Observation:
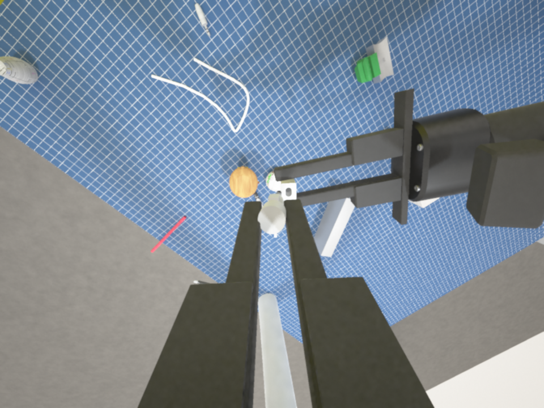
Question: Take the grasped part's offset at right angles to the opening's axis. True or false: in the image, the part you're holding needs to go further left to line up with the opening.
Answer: False

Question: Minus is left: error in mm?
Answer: -8.6 mm

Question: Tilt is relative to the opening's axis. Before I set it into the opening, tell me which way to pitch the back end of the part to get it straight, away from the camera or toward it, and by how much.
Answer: Away from the camera by 9.8°

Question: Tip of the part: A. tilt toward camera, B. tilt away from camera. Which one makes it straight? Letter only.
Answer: A

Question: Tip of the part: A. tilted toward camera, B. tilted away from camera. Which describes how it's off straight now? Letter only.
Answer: B

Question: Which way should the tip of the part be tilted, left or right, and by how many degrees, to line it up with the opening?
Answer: Left, 3.6 degrees

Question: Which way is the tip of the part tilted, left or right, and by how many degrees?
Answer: Right, 3.6 degrees
